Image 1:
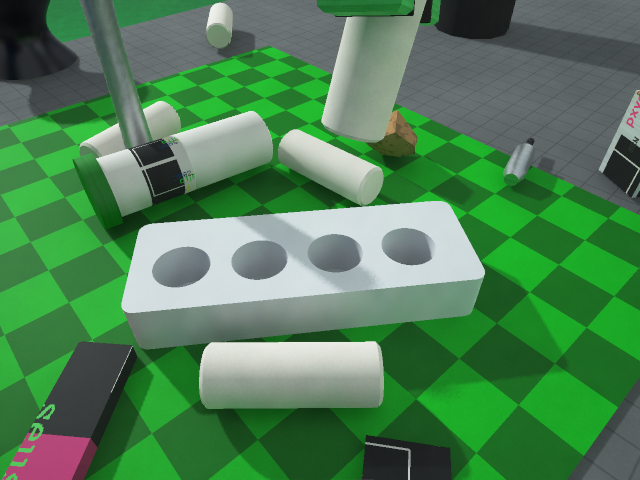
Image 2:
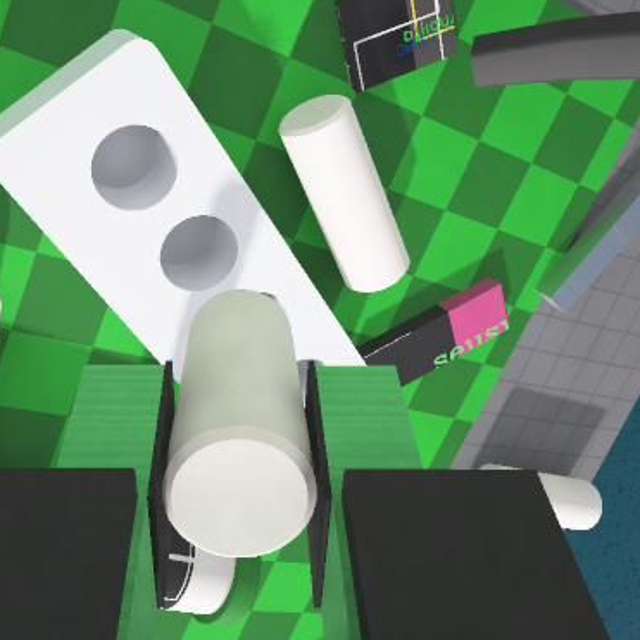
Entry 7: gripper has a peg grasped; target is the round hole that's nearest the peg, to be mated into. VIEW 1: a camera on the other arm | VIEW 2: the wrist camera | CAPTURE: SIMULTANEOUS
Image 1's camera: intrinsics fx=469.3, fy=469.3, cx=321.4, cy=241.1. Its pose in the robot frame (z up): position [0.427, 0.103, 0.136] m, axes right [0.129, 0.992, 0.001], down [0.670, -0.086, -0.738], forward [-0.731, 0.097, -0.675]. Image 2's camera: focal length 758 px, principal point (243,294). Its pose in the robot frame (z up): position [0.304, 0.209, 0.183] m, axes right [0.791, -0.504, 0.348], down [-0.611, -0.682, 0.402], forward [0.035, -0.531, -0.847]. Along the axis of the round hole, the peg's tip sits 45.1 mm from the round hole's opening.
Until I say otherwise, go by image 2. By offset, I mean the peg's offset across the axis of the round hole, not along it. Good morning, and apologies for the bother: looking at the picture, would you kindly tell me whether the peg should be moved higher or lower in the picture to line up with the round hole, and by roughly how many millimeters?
Lower, by 1.7 mm
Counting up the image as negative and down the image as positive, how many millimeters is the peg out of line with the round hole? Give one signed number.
-1.7 mm
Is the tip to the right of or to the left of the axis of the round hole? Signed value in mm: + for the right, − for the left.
-6.0
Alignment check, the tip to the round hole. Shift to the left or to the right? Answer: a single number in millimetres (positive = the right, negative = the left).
6.0
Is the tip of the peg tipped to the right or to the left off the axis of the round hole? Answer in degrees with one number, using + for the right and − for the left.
20
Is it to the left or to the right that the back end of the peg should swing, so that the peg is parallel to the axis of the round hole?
right
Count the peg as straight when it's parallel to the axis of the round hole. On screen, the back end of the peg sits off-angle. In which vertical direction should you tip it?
Down
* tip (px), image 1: (351,132)
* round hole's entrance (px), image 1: (335,252)
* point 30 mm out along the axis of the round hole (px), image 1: (337,183)
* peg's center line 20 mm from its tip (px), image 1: (370,63)
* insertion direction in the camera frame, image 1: [0.00, 0.74, 0.68]
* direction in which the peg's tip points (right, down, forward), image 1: [-0.24, 0.87, 0.43]
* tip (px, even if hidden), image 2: (240,335)
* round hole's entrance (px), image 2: (199,254)
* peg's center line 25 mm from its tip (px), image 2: (240,396)
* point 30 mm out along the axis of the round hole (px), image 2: (242,305)
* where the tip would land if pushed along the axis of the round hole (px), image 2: (175,250)
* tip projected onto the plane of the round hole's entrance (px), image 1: (346,243)
